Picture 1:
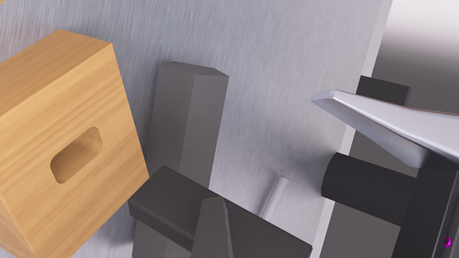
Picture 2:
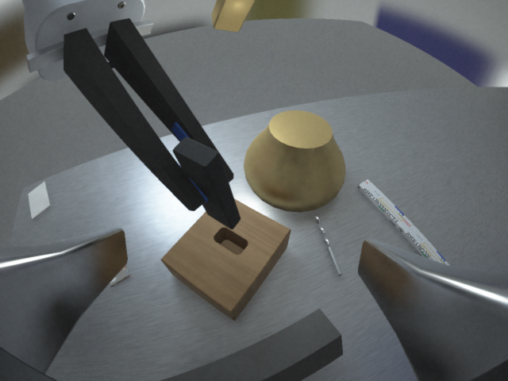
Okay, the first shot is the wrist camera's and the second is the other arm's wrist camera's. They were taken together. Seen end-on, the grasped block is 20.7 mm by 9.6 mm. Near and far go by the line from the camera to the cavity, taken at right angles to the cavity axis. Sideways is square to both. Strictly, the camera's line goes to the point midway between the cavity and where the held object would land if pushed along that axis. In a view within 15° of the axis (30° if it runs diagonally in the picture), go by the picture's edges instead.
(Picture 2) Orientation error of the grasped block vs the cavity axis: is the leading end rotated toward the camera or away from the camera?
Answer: away
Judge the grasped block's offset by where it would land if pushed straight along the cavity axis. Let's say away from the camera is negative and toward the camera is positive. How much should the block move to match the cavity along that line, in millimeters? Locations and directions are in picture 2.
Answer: -2 mm
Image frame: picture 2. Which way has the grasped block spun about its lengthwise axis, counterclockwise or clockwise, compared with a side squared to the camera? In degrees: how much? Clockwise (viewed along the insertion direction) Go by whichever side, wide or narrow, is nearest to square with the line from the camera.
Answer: 30° counterclockwise
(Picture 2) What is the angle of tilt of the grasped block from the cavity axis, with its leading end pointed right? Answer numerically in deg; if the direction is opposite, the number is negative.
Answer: 7
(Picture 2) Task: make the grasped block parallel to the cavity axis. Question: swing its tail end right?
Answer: yes
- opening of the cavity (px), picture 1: (78, 154)
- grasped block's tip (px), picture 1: (146, 188)
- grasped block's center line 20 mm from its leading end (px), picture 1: (191, 214)
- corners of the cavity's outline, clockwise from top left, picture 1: (47, 161), (96, 122), (104, 148), (59, 187)
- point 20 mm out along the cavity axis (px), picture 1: (114, 171)
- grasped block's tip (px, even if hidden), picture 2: (223, 216)
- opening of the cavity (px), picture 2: (230, 240)
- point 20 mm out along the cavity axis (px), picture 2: (228, 226)
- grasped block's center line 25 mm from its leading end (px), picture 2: (214, 195)
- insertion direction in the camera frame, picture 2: [0.01, 0.64, 0.77]
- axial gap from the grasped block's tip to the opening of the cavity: 35 mm
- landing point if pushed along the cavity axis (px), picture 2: (228, 242)
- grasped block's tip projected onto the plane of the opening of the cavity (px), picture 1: (79, 158)
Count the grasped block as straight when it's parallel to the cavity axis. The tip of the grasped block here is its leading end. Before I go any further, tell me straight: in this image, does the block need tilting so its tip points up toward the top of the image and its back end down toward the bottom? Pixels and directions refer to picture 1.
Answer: No
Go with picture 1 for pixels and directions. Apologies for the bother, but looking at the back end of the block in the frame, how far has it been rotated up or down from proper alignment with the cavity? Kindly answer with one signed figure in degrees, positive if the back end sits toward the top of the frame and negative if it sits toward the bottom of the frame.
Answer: -5°
